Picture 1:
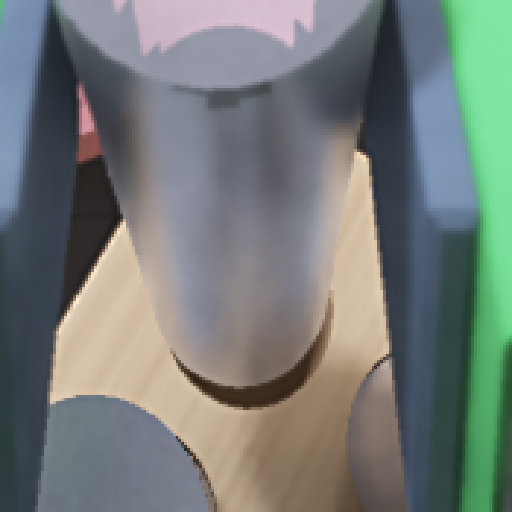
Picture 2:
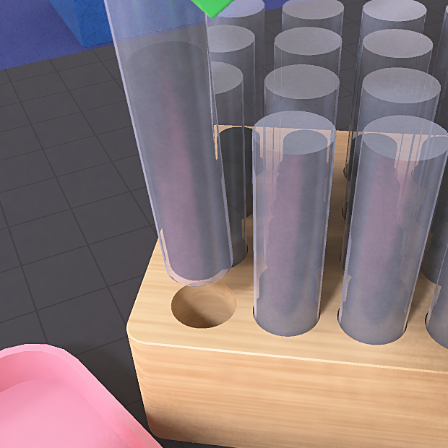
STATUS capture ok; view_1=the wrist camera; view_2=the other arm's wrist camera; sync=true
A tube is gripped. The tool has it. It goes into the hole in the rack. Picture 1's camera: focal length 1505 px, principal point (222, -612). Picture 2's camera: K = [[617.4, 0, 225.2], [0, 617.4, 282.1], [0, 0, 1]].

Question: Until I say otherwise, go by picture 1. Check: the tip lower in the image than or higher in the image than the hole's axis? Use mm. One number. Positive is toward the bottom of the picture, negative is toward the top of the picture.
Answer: 0
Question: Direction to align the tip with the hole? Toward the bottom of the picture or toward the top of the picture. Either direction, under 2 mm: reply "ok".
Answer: ok
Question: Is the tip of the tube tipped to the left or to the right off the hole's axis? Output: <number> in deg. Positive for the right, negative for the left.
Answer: 1
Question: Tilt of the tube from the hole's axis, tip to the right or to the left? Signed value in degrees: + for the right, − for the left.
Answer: 1
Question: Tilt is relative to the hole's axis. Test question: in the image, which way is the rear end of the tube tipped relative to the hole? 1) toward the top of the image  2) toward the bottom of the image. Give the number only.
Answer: 1
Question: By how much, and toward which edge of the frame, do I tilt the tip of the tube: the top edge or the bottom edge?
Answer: 4° toward the top edge
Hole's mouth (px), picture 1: (247, 306)
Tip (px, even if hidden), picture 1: (239, 283)
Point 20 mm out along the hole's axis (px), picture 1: (251, 280)
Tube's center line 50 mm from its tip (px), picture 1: (229, 121)
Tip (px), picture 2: (199, 264)
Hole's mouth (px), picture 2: (204, 303)
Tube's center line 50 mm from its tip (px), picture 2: (161, 41)
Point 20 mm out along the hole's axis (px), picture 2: (197, 238)
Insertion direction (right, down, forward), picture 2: [0.04, 0.72, 0.70]
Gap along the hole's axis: 13 mm
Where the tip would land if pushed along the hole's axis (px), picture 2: (203, 306)
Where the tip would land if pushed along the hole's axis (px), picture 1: (238, 300)
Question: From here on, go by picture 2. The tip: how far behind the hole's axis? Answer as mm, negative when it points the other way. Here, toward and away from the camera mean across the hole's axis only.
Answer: -1
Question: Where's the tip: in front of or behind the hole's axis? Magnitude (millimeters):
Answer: In front, 1 mm
